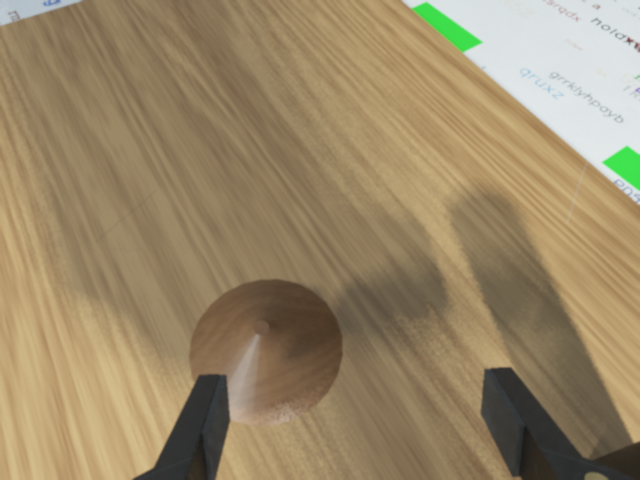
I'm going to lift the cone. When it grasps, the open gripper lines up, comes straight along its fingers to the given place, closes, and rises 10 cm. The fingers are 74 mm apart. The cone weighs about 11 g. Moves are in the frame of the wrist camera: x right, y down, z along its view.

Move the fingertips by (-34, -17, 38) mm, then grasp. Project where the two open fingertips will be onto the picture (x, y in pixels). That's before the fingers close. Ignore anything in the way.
(153, 319) and (355, 314)

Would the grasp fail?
Yes.
